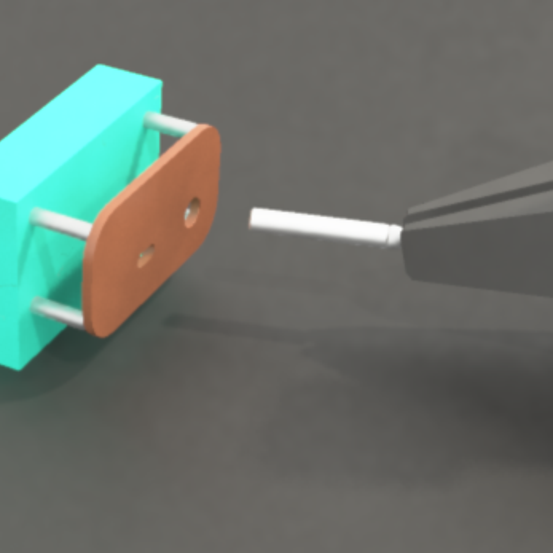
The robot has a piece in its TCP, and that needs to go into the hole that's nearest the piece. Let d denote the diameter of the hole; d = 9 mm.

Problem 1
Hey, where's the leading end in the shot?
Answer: (250, 219)
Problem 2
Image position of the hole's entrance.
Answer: (192, 212)
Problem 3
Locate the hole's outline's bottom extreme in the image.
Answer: (187, 227)
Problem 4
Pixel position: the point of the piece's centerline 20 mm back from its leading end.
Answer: (321, 228)
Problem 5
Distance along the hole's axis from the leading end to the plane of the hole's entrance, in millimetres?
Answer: 18.5 mm
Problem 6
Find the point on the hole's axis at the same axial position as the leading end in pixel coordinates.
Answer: (250, 229)
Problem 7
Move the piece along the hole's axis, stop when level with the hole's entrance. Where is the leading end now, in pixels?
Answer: (192, 202)
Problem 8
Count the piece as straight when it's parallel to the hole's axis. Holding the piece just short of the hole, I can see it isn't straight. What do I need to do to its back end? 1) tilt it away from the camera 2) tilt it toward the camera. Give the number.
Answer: 2
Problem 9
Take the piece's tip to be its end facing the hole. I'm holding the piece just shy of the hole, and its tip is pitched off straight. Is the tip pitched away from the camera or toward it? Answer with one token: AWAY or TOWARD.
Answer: TOWARD
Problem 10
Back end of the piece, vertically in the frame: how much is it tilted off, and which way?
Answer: 9°, up
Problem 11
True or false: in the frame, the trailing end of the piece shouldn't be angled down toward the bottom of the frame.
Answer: False
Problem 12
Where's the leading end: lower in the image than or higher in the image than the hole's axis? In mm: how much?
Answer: 2.6 mm higher
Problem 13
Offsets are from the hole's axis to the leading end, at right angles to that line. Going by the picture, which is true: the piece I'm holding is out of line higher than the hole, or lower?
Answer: higher
